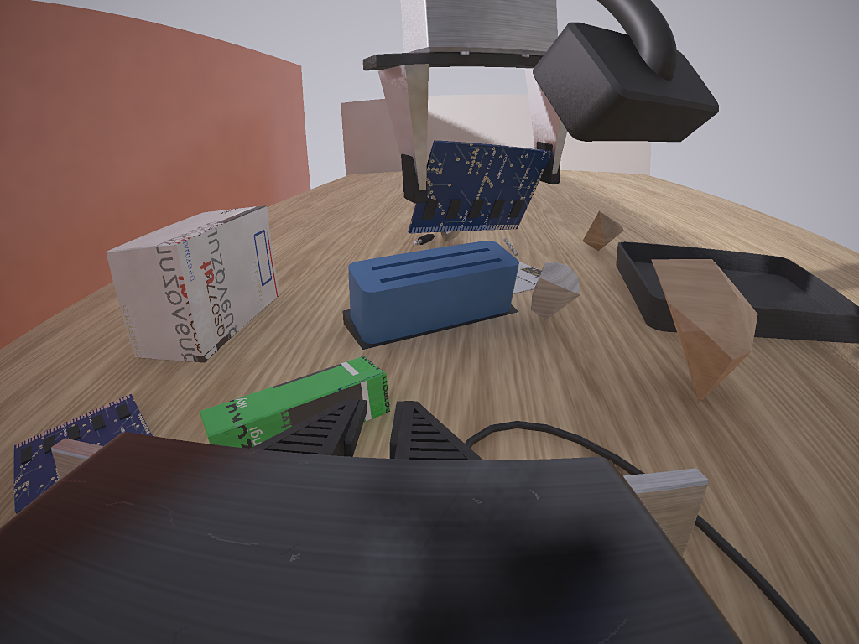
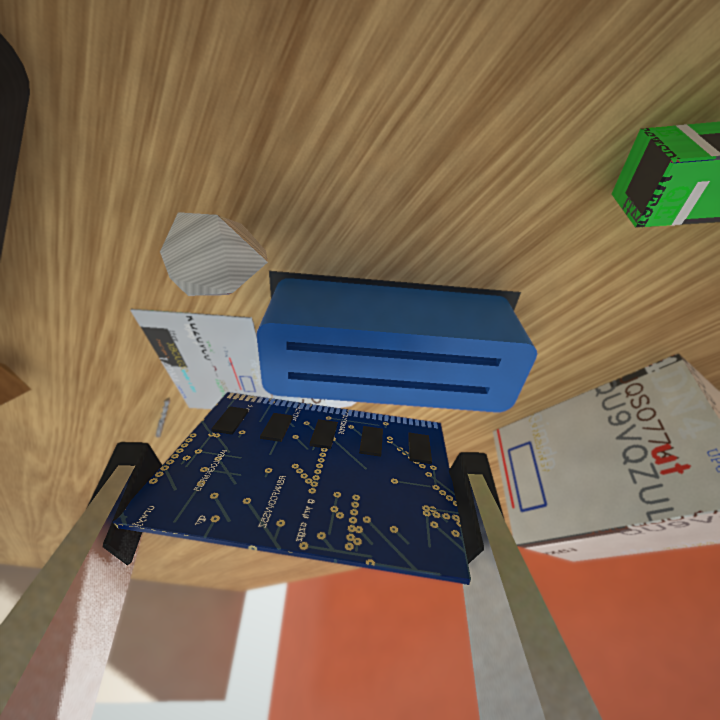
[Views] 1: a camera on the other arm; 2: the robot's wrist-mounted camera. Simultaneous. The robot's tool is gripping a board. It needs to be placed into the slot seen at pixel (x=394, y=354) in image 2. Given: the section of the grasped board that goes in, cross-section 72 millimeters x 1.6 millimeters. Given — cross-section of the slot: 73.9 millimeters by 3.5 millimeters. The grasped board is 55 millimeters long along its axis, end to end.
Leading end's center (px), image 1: (466, 230)
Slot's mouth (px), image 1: (444, 269)
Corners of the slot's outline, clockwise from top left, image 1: (379, 279), (499, 258), (502, 260), (381, 282)
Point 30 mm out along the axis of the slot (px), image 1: (449, 218)
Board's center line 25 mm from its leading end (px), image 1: (479, 194)
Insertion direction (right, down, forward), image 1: [-0.07, 0.80, 0.60]
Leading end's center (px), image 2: (332, 408)
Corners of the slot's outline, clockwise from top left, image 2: (286, 341), (501, 358), (498, 366), (286, 349)
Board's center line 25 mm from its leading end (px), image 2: (317, 456)
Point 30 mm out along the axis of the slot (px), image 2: (399, 418)
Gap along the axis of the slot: 15 mm
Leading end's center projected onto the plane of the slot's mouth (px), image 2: (336, 379)
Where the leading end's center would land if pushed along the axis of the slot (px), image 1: (463, 252)

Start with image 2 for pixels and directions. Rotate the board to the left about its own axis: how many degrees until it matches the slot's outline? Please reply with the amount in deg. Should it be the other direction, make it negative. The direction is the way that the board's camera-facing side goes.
+1

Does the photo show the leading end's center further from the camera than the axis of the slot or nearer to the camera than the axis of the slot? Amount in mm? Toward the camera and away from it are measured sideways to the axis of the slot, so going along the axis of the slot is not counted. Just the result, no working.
12 mm further

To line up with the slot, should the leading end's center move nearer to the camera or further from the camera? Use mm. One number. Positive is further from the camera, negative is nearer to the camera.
-12

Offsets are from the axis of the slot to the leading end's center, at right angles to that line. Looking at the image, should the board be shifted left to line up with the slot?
No

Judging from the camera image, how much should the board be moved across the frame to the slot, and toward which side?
20 mm toward the right

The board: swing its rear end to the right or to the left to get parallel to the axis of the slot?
Right

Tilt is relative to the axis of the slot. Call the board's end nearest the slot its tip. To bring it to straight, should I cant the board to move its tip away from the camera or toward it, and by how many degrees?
Tip toward the camera, 14°

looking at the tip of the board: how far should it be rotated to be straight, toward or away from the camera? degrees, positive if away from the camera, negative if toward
-14°
